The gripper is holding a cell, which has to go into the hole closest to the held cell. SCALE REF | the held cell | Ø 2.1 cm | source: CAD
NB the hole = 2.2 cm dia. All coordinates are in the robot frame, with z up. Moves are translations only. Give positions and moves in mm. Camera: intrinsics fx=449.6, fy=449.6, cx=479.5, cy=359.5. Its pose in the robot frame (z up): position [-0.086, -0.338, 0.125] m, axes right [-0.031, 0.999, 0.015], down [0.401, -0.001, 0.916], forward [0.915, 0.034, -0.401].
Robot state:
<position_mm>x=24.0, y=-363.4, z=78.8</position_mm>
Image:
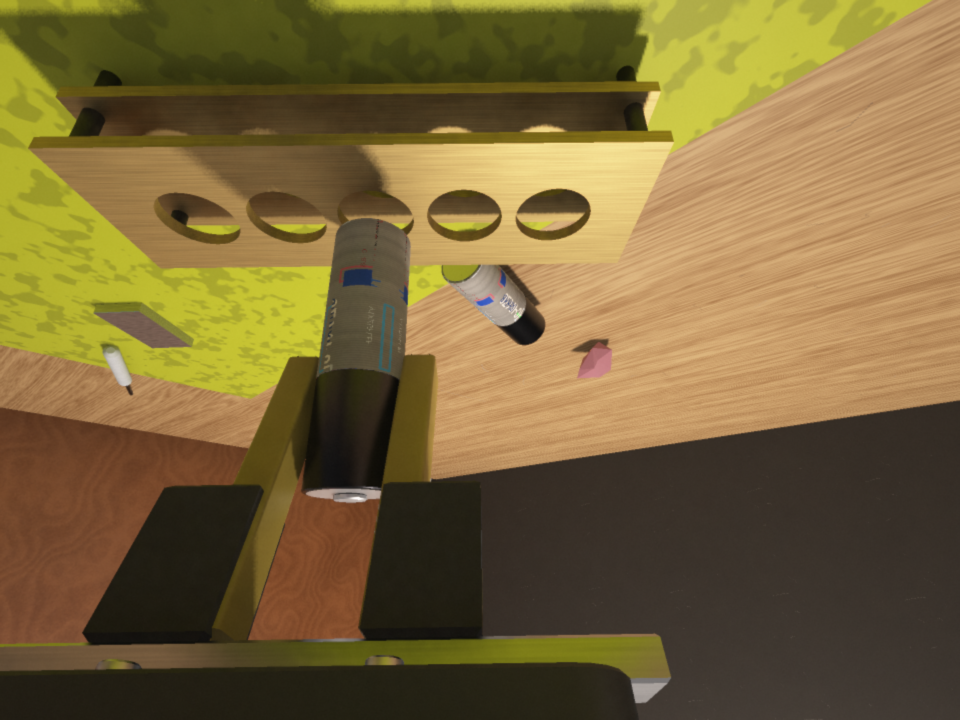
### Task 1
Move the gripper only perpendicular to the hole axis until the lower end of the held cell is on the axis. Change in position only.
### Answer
x=-0.1, y=0.0, z=0.0
